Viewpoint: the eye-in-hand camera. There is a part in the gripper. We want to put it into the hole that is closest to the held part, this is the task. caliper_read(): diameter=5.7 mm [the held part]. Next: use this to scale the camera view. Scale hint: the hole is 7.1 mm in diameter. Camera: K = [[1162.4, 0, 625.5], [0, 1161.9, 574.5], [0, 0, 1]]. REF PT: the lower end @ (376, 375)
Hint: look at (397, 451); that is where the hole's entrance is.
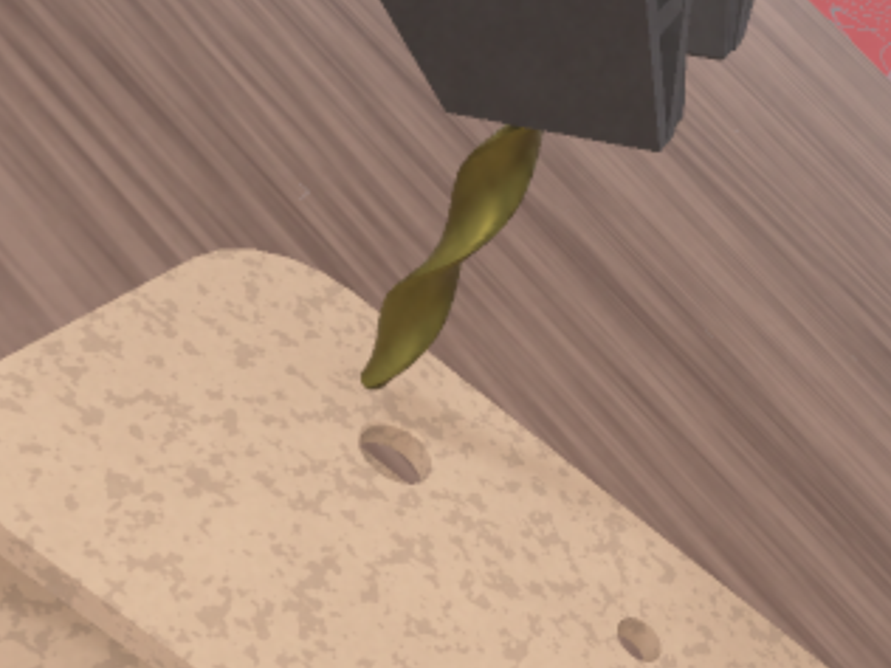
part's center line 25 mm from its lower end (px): (510, 152)
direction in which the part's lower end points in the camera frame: [-0.55, 0.62, 0.56]
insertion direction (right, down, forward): [-0.53, 0.58, 0.62]
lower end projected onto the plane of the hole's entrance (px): (367, 391)

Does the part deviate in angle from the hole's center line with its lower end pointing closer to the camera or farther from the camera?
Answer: closer

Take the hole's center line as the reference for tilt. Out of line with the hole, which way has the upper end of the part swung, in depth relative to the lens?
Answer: Away from the lens

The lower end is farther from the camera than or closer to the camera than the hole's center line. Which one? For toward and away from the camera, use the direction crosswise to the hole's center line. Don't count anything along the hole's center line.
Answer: farther
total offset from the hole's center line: 7 mm
